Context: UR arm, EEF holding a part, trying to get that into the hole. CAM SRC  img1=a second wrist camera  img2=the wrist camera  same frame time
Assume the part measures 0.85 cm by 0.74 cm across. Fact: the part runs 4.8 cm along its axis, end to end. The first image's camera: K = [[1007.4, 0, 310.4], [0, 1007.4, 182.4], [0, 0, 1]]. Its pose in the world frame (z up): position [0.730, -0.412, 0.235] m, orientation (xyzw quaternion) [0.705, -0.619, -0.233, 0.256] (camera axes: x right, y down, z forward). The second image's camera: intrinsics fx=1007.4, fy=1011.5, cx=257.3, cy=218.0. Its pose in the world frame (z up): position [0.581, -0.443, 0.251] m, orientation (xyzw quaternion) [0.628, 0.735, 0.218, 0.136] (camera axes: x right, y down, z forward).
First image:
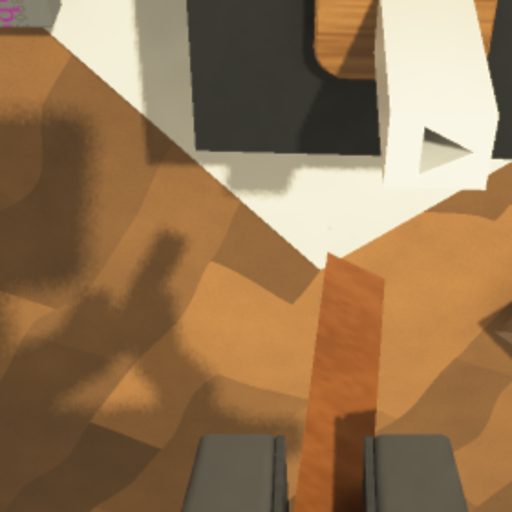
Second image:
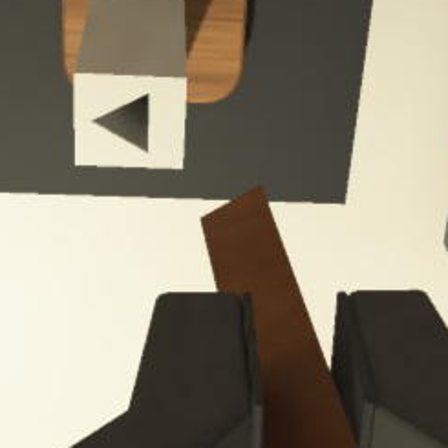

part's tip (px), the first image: [346, 274]
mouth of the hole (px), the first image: [439, 152]
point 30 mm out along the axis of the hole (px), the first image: [459, 301]
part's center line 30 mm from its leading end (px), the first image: [325, 476]
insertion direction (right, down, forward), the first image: [0.01, -0.65, 0.76]
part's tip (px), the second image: [239, 214]
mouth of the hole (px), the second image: [129, 122]
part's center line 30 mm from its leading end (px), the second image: [286, 366]
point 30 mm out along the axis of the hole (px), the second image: [120, 227]
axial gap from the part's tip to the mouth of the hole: 26 mm
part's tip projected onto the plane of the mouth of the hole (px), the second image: [229, 126]
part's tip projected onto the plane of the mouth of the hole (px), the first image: [343, 149]
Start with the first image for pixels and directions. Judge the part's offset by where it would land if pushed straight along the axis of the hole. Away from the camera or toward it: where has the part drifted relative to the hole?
Toward it
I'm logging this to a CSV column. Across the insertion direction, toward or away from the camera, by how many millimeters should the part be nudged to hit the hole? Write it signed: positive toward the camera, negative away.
-2
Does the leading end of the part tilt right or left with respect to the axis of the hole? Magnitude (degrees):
right, 5°
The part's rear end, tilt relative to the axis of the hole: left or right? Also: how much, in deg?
left, 5°
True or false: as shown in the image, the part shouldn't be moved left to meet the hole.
True
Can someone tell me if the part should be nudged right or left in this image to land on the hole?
It should be nudged right.
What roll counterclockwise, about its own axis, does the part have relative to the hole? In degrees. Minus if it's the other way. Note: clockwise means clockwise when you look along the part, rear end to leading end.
2
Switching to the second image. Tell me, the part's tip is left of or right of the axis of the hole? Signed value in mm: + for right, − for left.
14
